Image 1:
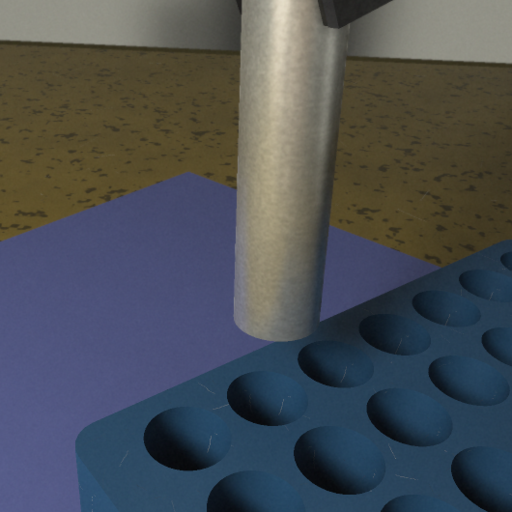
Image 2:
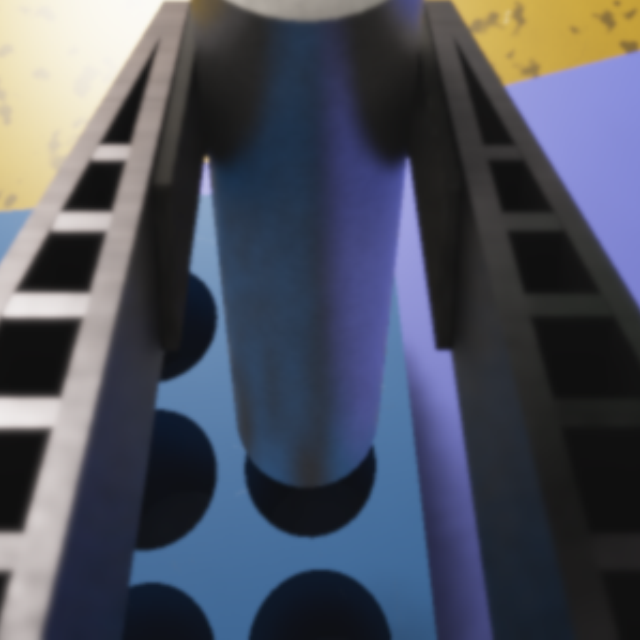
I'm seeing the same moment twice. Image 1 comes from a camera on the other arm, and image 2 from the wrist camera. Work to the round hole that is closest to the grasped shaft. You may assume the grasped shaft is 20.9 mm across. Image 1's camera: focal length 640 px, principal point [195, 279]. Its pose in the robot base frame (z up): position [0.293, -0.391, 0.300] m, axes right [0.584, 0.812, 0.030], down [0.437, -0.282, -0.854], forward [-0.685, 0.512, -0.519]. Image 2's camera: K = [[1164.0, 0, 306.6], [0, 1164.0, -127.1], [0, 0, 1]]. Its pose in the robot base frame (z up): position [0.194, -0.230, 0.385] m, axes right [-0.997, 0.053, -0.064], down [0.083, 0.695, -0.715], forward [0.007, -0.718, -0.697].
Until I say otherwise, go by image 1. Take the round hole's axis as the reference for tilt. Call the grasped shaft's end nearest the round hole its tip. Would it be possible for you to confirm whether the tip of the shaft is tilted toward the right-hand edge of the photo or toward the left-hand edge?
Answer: It is tilted toward the right-hand edge.
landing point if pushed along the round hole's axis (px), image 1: [267, 393]
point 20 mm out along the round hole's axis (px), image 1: [274, 335]
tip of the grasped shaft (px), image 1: [276, 317]
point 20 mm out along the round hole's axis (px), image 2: [301, 416]
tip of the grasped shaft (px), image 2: [307, 410]
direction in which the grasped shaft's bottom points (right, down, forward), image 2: [0.00, 0.72, 0.70]
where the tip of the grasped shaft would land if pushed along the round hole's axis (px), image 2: [316, 470]
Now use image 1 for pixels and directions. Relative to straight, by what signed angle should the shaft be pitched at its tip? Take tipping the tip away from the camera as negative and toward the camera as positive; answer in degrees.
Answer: -3°
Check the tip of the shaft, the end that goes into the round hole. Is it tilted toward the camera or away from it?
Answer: Toward the camera
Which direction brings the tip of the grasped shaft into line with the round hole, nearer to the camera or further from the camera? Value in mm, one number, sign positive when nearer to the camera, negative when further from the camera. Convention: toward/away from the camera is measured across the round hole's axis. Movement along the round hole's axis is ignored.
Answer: 1
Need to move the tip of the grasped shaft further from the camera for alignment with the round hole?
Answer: no
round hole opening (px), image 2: [310, 464]
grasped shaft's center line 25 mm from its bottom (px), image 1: [282, 223]
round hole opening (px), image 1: [267, 397]
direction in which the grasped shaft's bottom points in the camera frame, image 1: [0.00, 0.88, 0.47]
